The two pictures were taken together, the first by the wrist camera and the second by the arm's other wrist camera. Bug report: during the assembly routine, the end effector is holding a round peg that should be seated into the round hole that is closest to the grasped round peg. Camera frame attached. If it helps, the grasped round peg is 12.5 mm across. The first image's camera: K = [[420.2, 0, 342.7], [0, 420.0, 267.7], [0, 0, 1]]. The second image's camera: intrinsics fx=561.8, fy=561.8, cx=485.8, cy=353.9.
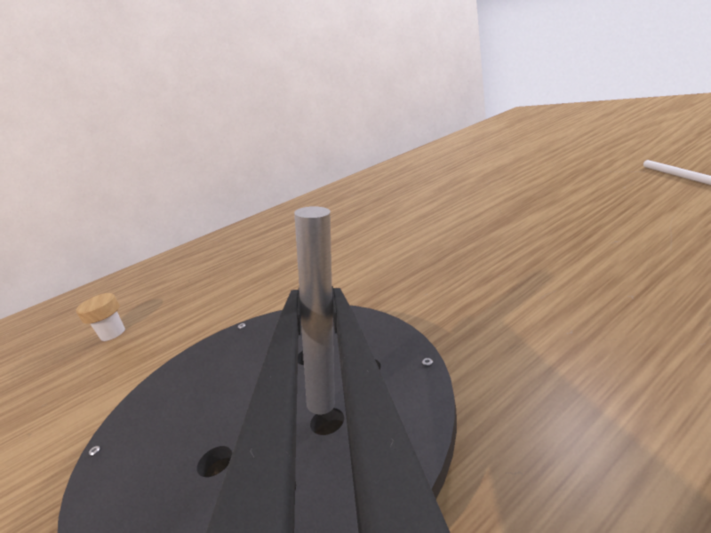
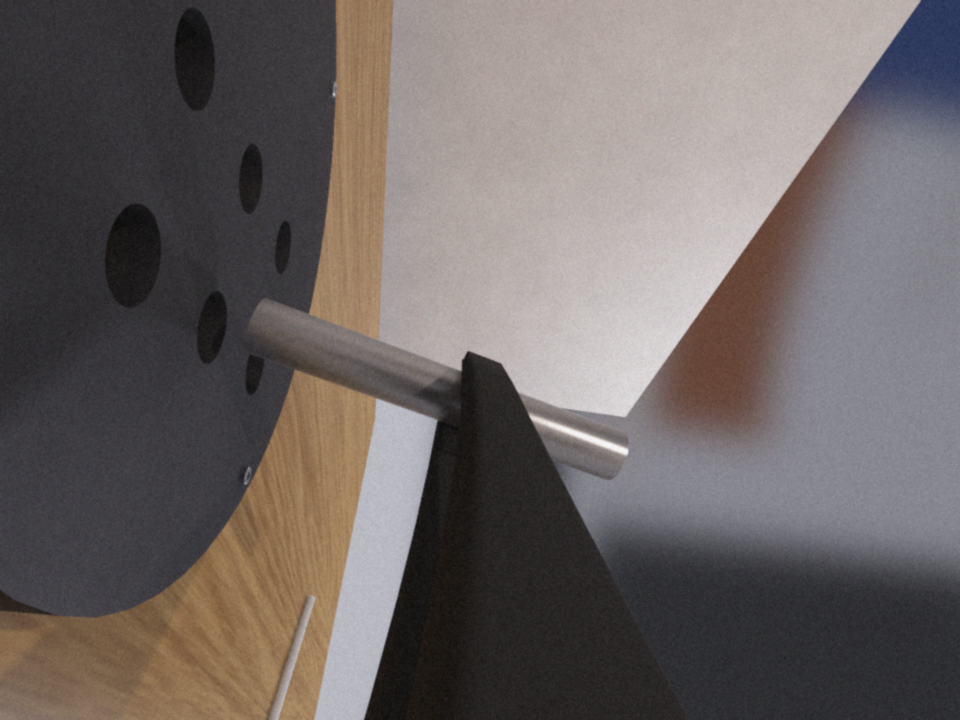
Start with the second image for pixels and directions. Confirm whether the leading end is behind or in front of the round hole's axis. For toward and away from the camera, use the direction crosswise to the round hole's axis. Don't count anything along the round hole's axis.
Behind
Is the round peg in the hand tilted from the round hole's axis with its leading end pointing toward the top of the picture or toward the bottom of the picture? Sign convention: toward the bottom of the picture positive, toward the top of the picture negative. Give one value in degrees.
-12
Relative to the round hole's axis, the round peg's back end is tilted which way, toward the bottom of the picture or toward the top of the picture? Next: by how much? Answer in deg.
12° down
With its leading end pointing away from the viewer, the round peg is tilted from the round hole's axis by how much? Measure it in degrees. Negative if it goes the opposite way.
-4
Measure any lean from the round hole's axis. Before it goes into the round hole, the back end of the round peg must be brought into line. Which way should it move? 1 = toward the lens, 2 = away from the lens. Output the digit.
1
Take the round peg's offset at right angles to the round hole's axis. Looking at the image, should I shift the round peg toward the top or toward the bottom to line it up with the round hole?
Shift it toward the bottom of the image.
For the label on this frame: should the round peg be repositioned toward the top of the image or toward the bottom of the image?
Bottom
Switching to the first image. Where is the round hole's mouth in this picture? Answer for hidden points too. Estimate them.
(327, 420)
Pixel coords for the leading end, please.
(320, 403)
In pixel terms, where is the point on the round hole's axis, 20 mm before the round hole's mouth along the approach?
(315, 386)
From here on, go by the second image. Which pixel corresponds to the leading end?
(255, 324)
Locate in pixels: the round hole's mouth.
(212, 327)
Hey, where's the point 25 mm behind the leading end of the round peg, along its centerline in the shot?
(366, 365)
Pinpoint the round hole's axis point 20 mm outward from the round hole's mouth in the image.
(309, 341)
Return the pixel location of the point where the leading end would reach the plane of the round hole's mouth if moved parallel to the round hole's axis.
(218, 319)
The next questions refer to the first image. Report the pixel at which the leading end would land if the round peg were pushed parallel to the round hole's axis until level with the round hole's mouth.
(325, 416)
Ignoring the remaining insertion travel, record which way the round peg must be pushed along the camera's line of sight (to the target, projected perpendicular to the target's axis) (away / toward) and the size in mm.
Toward, 3 mm
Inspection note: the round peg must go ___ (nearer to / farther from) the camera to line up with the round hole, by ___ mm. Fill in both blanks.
Nearer to, 3 mm
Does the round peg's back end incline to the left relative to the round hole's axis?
No
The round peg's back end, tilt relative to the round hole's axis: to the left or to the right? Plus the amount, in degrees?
12° right
